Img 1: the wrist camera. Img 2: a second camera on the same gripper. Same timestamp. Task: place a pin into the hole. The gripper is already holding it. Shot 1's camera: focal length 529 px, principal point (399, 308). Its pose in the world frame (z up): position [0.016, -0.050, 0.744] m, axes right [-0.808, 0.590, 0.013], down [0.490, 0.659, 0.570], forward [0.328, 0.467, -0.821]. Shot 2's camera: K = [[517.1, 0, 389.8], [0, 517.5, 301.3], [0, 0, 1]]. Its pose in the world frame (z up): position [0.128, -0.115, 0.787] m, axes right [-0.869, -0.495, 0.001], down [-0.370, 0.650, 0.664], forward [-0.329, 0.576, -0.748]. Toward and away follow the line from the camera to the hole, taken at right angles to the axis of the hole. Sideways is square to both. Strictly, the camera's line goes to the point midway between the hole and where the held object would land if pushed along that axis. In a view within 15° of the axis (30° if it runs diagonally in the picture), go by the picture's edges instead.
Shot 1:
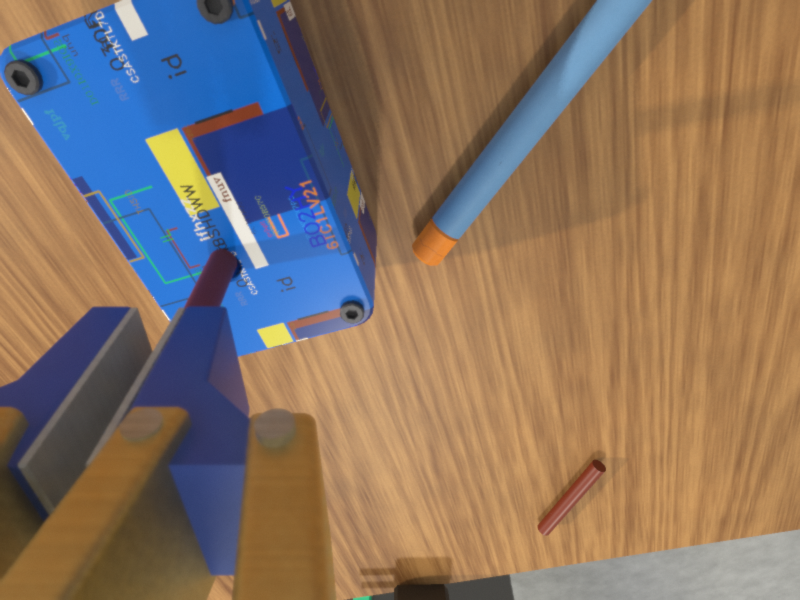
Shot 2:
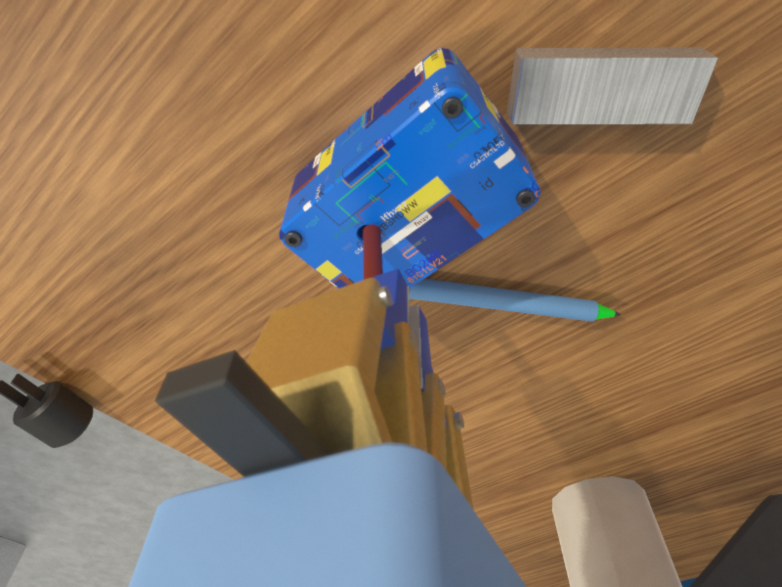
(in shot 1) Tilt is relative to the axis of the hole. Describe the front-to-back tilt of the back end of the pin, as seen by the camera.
Leaning toward the camera
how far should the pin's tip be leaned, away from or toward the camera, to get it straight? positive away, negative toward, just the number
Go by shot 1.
-3°
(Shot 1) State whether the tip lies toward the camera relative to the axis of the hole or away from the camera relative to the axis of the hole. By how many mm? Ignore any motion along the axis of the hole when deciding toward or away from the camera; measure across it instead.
toward, 1 mm
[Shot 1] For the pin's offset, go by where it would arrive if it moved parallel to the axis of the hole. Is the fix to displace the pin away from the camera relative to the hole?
Yes
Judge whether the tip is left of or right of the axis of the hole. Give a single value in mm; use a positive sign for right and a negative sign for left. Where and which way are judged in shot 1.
-1
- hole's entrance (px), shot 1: (226, 267)
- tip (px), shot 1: (223, 261)
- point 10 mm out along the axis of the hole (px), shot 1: (214, 290)
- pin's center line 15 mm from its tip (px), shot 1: (207, 295)
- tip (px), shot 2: (372, 231)
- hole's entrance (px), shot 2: (367, 233)
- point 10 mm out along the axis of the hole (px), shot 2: (366, 250)
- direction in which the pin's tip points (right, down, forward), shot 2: [-0.04, -0.69, 0.72]
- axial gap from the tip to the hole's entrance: 0 mm
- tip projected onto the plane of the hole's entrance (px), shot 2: (372, 231)
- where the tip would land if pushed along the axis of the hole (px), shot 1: (223, 260)
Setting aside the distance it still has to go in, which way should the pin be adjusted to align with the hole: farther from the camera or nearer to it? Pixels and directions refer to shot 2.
Farther
